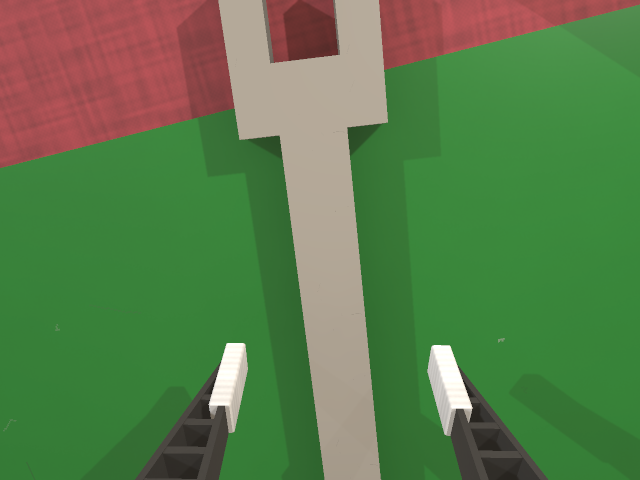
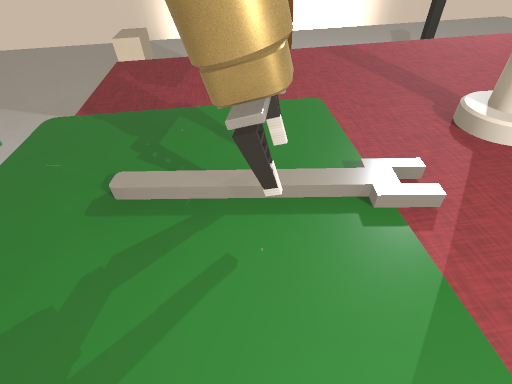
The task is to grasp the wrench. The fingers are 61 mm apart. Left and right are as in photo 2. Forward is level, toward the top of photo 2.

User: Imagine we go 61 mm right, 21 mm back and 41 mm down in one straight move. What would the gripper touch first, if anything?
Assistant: The table
